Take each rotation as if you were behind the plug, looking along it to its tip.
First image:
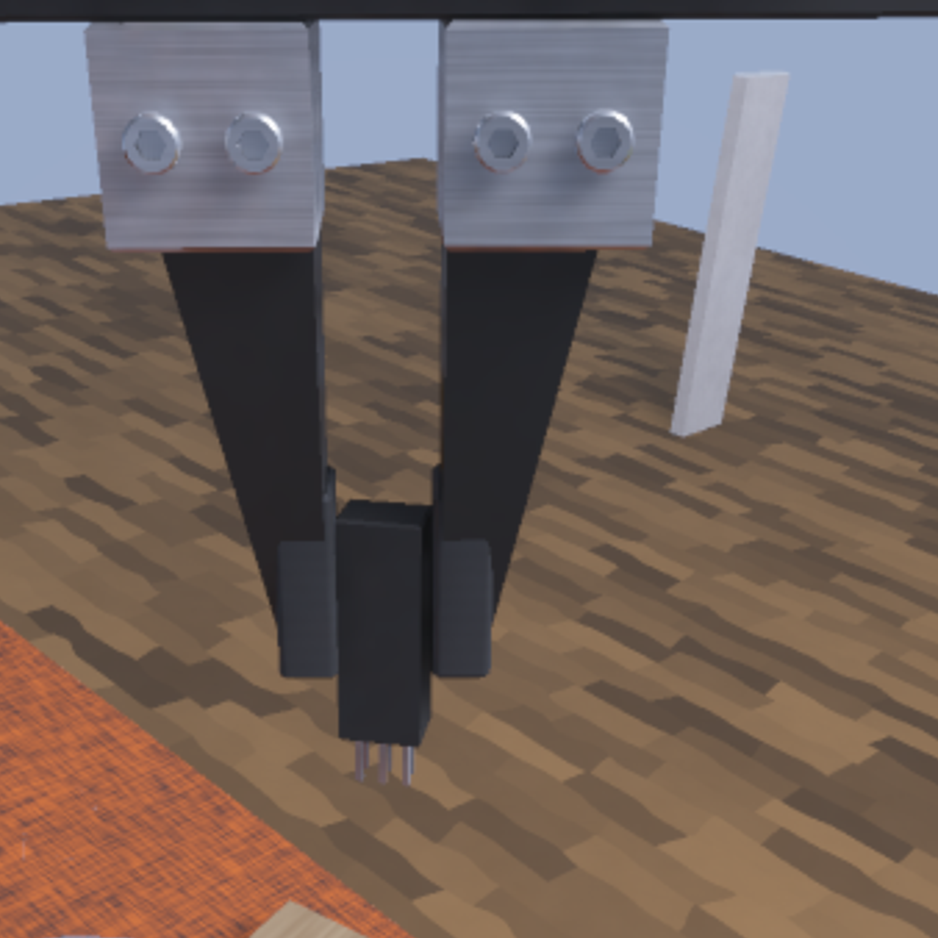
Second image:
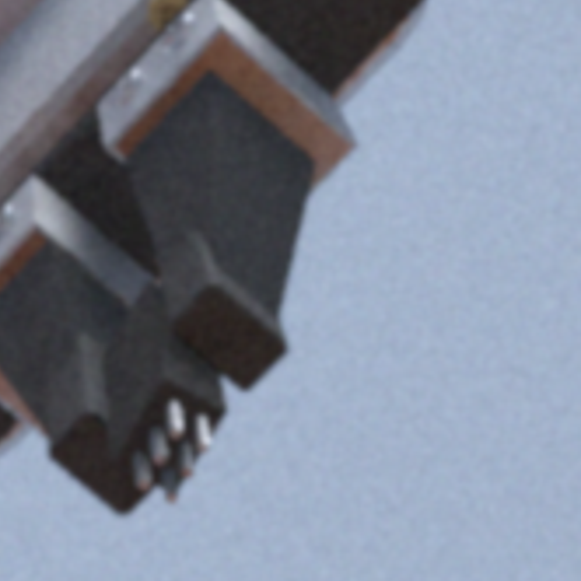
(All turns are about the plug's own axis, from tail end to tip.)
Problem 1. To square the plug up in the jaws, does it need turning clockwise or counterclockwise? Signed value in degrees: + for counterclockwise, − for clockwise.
13
